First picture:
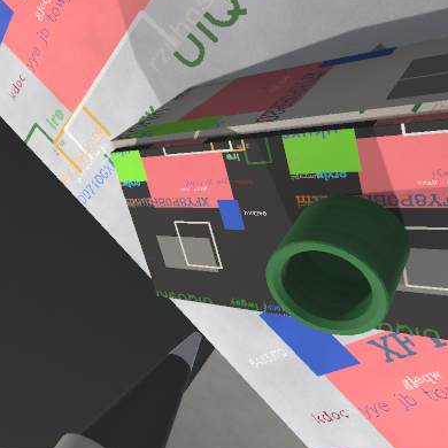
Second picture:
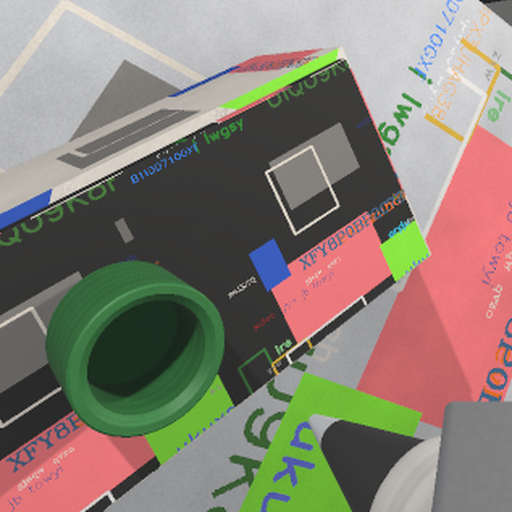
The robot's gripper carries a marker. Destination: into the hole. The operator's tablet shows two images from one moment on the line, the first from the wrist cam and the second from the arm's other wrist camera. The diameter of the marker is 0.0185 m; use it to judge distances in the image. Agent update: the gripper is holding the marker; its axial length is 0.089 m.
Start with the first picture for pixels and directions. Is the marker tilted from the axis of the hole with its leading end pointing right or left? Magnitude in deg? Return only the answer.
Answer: left, 2 deg
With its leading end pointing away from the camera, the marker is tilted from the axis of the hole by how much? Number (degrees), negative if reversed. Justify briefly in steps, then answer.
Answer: Leading end at (197, 335)
20 mm back along its center line: (151, 404)
If it were straight, that would be at (149, 400)
The difference has a component of 1.2 px away from the camera
At about 2.81 px/mm, that's 1.2 / 2.81 = 0.4 mm
Its rear end leans asin(0.4 / 20) = 1° that way, so its leading end points toward the camera
Answer: -1
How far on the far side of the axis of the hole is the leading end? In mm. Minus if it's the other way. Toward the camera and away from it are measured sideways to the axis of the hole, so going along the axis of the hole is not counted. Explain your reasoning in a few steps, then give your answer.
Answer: The first picture: leading end at (197, 335), hole at (322, 289)
The second picture: leading end at (313, 420), hole at (151, 359)
Let g be the gap along the axis, d the offset away from the first picture's camera, and s the offset to the right in the first picture
s ≈ -16.6 mm
In the first picture it looks 20.6 mm out along the axis: 0.64 g + 0.76 d + 0.07 s = 20.6
In the second picture it looks 25.7 mm out along the axis: 0.38 g - 0.65 d - 0.66 s = 25.7
Solving: g = 36.0 mm, d = -1.7 mm
Answer: -1.7
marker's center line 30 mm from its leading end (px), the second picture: (405, 494)
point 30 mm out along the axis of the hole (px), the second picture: (201, 412)
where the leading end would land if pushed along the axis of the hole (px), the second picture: (237, 359)
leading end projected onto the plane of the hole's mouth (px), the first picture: (261, 249)
